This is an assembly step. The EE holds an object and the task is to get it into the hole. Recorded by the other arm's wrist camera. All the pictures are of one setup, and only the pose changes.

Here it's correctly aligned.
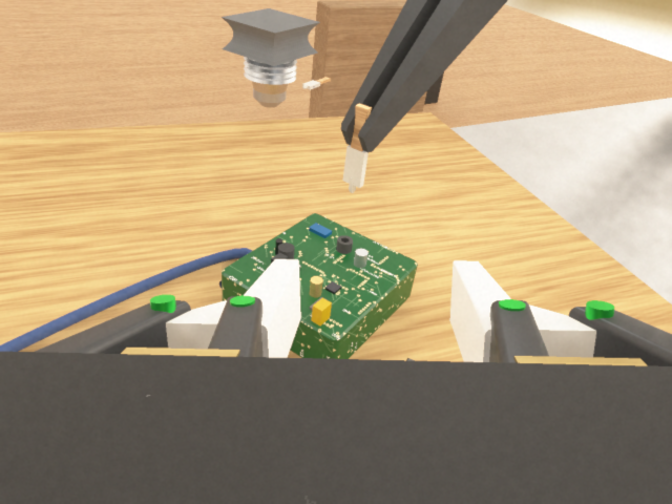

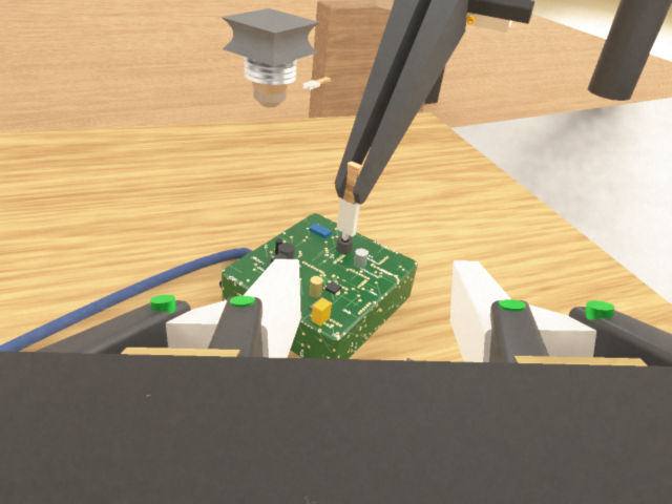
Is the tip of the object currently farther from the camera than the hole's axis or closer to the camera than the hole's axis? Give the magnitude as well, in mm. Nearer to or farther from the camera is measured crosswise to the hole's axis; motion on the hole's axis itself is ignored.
0 mm
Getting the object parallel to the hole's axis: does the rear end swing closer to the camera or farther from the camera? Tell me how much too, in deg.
0 deg
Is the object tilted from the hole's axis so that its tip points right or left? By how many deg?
0 deg
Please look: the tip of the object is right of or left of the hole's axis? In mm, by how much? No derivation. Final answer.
0 mm
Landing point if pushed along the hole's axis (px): [345, 239]

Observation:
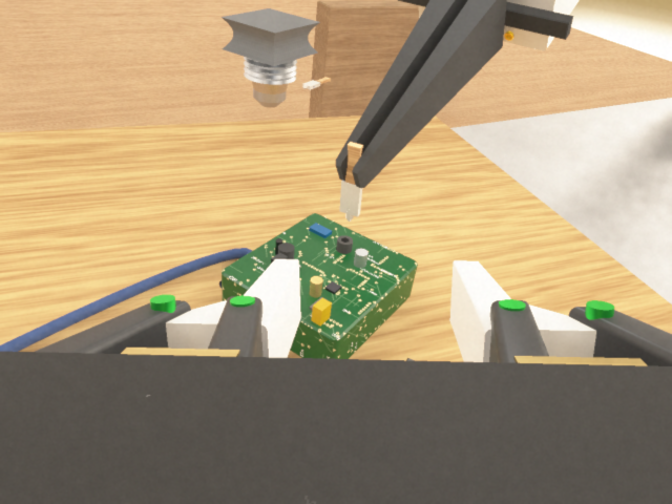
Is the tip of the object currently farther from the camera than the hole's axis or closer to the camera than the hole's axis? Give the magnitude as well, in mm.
Farther, 1 mm
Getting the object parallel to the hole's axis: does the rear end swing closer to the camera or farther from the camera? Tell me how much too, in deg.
Farther, 5 deg
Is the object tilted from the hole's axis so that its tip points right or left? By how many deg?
Right, 3 deg
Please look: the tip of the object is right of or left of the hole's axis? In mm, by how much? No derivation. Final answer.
Right, 1 mm
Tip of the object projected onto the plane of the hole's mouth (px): [346, 238]

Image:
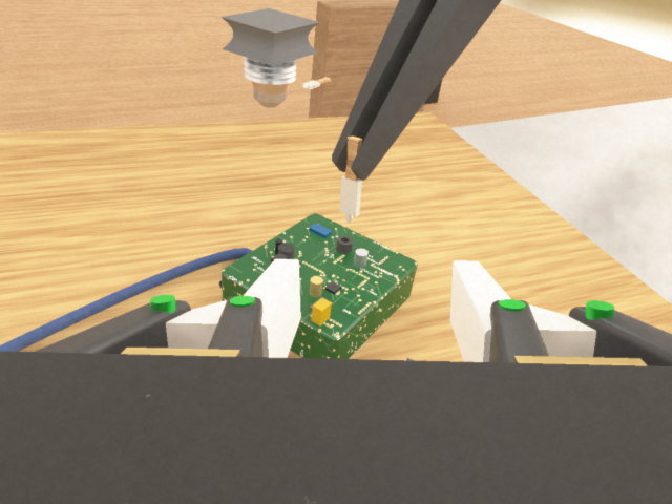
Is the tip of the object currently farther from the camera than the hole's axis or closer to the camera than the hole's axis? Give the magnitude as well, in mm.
Closer, 1 mm
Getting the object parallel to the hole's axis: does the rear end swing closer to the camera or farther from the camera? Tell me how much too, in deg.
Closer, 8 deg
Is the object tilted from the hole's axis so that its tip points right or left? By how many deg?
Right, 3 deg
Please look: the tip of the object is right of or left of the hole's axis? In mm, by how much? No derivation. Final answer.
Right, 1 mm
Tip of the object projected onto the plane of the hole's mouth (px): [346, 241]

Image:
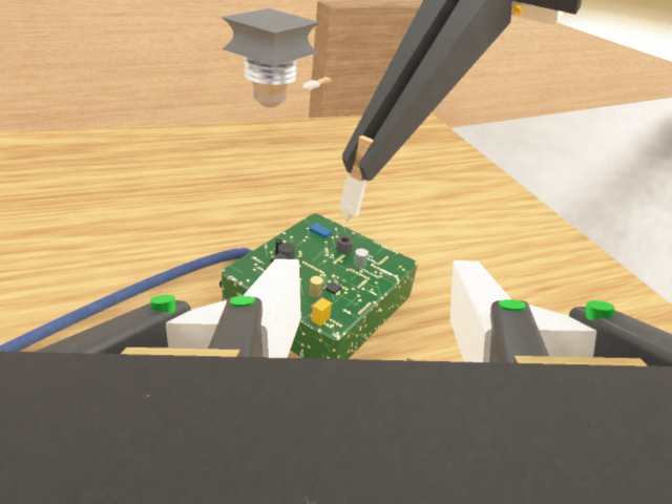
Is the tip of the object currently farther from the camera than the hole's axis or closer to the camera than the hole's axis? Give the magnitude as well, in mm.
Closer, 1 mm
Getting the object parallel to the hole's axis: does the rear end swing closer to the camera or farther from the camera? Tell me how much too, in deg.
Closer, 7 deg
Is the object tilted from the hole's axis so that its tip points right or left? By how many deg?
Left, 5 deg
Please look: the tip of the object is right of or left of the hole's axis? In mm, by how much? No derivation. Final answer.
Left, 1 mm
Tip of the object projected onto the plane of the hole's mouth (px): [343, 241]

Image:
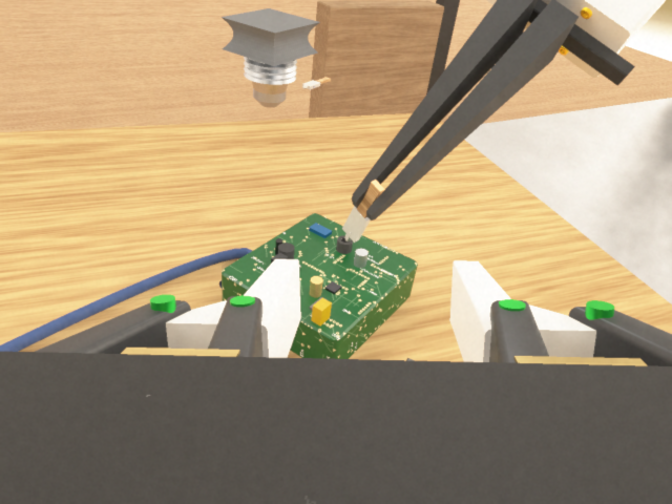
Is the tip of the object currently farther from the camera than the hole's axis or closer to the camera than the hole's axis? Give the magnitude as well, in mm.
0 mm
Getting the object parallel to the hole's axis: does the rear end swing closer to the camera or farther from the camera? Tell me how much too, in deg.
Farther, 17 deg
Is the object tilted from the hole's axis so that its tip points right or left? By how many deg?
Left, 14 deg
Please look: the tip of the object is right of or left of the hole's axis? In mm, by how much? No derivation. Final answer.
Right, 1 mm
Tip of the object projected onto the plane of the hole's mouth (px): [347, 240]
